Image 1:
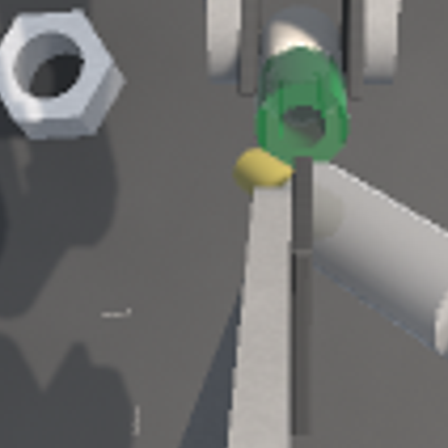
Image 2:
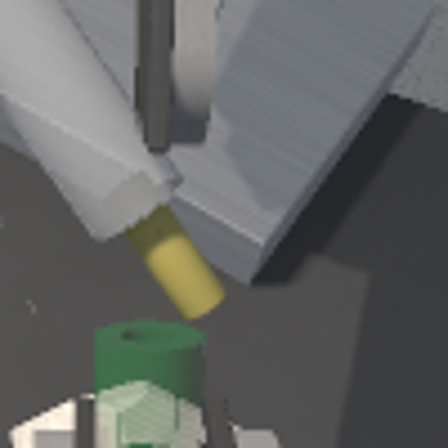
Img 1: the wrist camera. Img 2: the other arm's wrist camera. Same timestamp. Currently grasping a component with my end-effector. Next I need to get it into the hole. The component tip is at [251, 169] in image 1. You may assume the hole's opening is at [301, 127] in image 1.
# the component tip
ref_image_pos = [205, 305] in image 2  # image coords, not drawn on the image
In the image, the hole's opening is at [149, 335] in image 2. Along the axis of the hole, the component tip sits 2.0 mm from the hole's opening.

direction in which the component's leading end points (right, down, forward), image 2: [0.57, 0.79, 0.23]
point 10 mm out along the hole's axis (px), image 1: [302, 158]
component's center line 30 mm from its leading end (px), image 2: [52, 84]
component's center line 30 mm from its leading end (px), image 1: [395, 261]

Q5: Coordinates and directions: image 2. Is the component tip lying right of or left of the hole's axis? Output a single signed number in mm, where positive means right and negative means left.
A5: 6.1

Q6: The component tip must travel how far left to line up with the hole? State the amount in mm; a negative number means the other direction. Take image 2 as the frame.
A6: 6.1
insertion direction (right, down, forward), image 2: [0.00, 0.96, 0.28]
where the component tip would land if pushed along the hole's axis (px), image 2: [205, 323]
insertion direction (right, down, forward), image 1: [0.00, -0.36, 0.93]
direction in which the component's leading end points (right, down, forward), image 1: [-0.57, -0.31, 0.76]
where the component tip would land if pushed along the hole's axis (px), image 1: [251, 162]

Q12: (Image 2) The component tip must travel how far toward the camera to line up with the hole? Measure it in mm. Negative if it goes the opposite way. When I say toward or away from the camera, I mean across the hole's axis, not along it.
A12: 5.7

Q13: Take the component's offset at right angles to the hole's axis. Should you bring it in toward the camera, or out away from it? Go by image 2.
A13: In toward the camera

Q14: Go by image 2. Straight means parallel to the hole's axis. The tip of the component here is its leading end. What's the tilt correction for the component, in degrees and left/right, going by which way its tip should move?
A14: 35° left

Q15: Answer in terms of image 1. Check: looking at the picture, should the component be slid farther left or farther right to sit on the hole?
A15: Farther right

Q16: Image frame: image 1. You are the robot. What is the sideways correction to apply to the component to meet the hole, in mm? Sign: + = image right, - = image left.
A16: +6.6 mm

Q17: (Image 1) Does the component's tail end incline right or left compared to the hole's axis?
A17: right

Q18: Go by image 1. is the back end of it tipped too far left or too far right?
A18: right
